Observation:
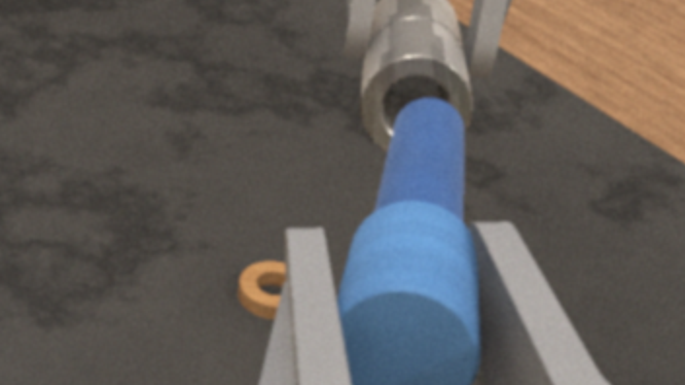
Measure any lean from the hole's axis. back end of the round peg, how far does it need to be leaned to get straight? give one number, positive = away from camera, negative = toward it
+5°
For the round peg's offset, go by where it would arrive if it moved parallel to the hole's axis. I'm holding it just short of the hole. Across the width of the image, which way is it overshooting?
To the right.
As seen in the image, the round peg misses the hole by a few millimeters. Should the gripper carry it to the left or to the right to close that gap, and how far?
To the left, 2.1 mm
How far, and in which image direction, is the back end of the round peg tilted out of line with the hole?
3° to the left
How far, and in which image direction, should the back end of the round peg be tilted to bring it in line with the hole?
3° to the right
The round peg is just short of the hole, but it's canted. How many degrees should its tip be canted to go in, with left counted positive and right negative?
+3°
